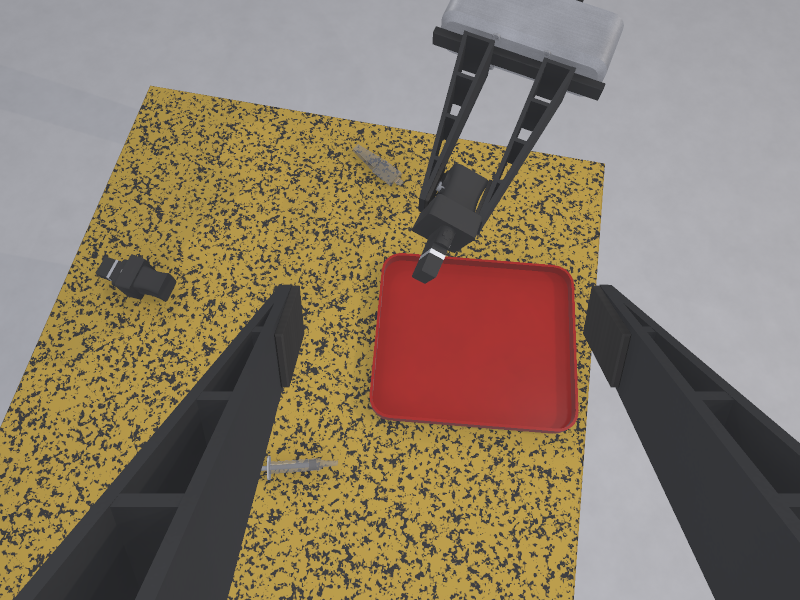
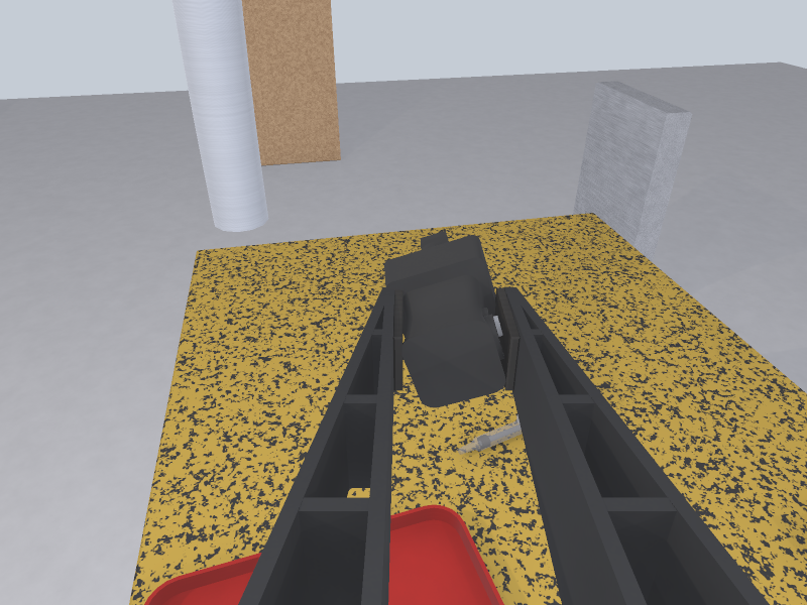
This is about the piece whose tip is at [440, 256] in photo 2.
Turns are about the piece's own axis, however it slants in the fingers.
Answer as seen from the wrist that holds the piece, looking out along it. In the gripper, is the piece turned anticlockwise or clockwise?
anticlockwise

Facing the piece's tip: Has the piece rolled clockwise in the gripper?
yes
